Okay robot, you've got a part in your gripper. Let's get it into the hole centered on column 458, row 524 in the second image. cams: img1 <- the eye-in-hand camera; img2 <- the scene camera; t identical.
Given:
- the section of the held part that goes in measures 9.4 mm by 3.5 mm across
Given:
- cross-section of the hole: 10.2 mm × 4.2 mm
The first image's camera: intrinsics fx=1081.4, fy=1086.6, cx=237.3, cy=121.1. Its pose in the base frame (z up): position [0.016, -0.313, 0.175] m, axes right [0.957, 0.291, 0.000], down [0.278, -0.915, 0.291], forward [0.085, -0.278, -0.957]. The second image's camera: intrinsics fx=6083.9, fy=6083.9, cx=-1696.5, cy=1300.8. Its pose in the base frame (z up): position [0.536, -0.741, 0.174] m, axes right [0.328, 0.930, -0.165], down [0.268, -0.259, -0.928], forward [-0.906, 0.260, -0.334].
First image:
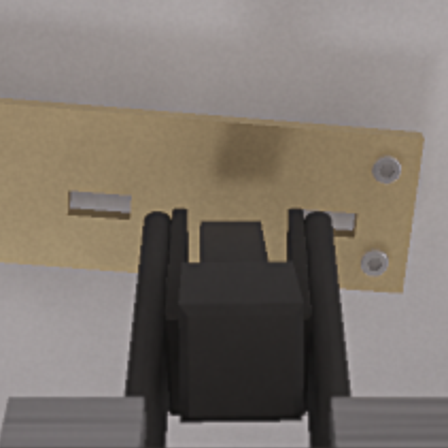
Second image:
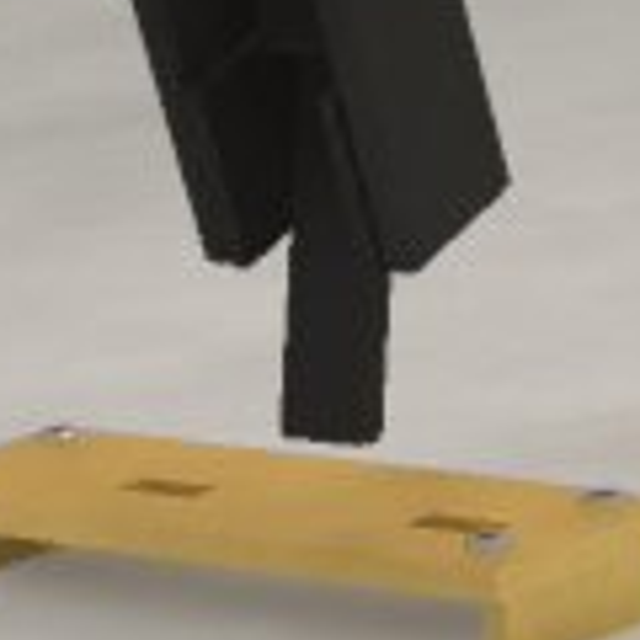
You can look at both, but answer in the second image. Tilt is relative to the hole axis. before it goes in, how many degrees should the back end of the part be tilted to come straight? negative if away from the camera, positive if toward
+5°

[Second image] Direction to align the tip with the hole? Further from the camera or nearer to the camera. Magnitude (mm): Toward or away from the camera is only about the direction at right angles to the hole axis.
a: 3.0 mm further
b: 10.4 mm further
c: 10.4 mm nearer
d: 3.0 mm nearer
c

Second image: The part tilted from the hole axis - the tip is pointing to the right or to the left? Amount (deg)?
Left, 6°

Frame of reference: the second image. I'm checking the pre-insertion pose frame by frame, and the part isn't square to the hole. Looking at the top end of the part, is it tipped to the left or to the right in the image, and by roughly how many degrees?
To the right, about 6°

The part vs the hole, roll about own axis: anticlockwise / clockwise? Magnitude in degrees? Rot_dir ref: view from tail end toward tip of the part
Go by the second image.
Anticlockwise, 5°

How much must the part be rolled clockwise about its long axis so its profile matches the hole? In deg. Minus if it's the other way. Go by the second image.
5

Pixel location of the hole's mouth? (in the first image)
(325, 223)

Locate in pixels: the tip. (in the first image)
(230, 230)

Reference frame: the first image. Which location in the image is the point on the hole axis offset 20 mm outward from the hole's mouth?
(335, 276)

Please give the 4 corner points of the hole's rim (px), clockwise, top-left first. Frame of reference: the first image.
(295, 208), (357, 213), (354, 237), (292, 233)

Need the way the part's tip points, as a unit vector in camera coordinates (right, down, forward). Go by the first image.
[-0.03, -0.16, 0.99]

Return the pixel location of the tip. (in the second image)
(330, 441)

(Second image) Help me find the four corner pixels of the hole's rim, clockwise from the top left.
(401, 525), (430, 514), (515, 524), (485, 535)

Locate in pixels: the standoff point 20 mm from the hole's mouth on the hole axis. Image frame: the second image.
(448, 323)

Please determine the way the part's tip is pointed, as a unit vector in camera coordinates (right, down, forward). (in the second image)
[0.04, 0.96, 0.28]

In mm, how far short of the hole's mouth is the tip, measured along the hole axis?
6.8 mm

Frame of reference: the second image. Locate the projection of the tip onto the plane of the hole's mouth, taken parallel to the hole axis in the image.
(333, 508)

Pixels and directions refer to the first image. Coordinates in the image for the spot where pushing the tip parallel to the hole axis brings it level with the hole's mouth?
(230, 214)
